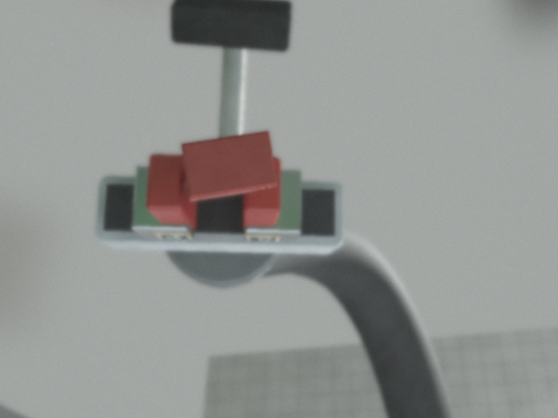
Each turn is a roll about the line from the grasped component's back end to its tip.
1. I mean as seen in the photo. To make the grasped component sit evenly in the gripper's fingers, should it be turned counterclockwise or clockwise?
clockwise
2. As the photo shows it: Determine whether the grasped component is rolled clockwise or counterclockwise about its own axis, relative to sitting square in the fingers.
counterclockwise
